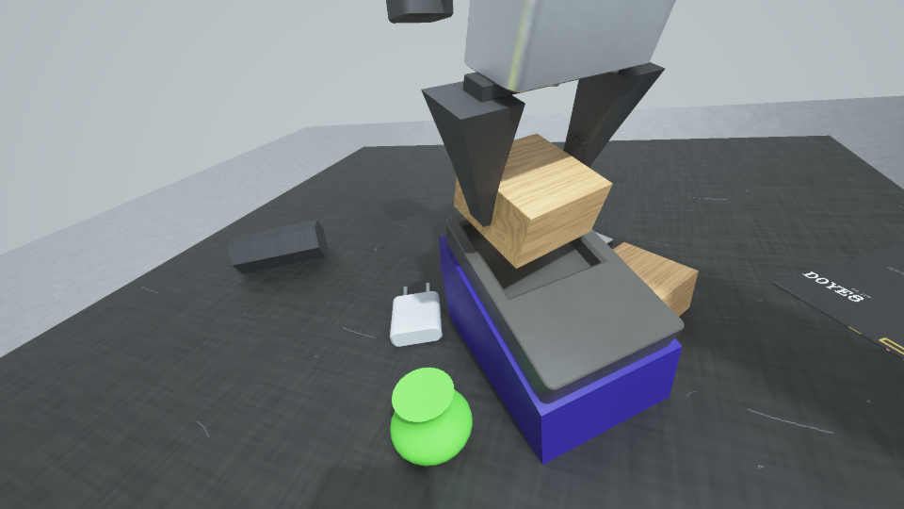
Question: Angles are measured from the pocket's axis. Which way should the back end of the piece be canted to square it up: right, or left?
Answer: It should be canted left.
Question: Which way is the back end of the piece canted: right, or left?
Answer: It's canted right.
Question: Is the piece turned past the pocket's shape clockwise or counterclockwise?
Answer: counterclockwise
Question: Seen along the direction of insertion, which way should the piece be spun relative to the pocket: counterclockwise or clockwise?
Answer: It should be spun clockwise.
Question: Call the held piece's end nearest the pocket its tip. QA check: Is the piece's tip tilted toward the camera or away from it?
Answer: The tip is tilted 3° toward the camera.
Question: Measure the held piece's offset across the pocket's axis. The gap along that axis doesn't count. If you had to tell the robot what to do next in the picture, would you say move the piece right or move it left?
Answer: I'd say move it right.
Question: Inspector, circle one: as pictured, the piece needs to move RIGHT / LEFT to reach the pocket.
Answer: Right
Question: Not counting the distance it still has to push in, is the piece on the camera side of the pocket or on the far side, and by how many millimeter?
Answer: On the far side, 3.5 mm.
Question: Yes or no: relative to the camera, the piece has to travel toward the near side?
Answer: Yes
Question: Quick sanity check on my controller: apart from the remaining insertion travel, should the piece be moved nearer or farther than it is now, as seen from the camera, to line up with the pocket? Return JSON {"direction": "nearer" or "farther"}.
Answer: {"direction": "nearer"}
